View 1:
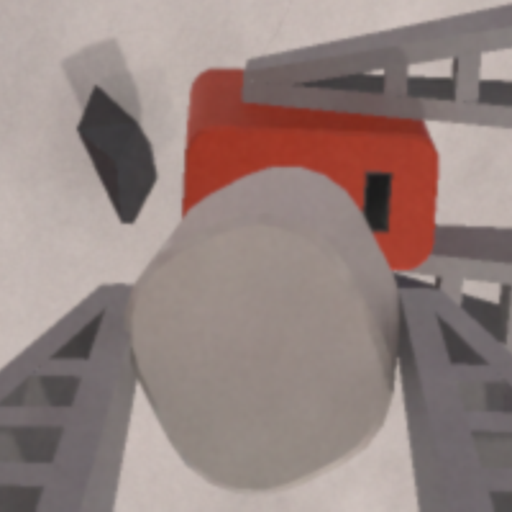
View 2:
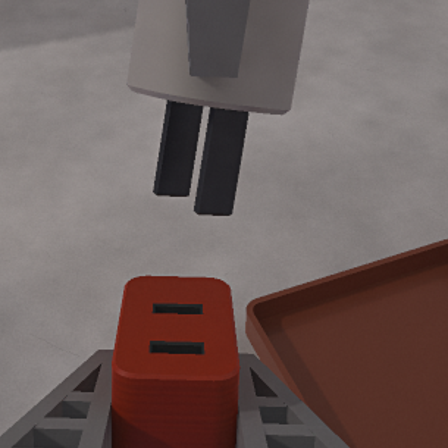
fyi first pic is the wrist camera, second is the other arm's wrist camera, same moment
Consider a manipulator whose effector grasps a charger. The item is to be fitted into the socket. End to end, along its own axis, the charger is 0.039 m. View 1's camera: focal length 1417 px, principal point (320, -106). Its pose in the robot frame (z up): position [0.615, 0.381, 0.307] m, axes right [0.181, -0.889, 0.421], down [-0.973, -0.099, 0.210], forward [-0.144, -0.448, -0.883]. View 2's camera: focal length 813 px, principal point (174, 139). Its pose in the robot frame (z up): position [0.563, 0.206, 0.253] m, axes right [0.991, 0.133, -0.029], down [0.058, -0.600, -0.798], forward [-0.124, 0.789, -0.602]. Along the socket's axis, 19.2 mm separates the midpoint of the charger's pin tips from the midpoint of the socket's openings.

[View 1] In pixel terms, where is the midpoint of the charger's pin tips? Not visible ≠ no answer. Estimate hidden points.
(301, 245)
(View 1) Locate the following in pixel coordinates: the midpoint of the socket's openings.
(329, 200)
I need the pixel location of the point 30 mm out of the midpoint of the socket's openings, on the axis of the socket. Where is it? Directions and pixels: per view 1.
(348, 300)
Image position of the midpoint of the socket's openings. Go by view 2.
(177, 327)
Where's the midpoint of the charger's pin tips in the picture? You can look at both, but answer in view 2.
(190, 205)
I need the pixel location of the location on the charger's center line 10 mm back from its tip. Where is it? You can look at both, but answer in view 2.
(200, 144)
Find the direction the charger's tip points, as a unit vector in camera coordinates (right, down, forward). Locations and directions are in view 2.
[-0.15, 0.98, 0.11]
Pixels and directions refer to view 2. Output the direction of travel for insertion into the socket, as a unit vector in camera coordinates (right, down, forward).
[-0.02, 0.96, 0.27]
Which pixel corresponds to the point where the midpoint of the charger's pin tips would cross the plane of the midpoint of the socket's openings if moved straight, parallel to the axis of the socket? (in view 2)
(187, 313)
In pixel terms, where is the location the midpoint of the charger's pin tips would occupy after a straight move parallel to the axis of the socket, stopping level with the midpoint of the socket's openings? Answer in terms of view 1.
(293, 187)
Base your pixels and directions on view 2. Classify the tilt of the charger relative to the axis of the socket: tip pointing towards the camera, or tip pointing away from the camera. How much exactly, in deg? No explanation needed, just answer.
10 degrees towards
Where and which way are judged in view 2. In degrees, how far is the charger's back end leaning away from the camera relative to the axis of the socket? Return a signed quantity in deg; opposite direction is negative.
10
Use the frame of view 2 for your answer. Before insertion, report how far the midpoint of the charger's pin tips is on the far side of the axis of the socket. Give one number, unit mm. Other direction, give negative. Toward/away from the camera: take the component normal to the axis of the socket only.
4.9
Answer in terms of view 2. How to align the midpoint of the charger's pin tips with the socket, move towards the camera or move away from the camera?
towards
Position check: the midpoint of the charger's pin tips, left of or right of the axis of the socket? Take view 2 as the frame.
right
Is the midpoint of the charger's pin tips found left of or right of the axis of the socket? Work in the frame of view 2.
right
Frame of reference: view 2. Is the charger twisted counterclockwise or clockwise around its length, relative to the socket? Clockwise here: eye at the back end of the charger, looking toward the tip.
counterclockwise
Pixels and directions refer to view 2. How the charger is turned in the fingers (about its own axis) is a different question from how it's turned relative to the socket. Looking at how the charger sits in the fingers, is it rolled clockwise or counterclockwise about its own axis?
counterclockwise
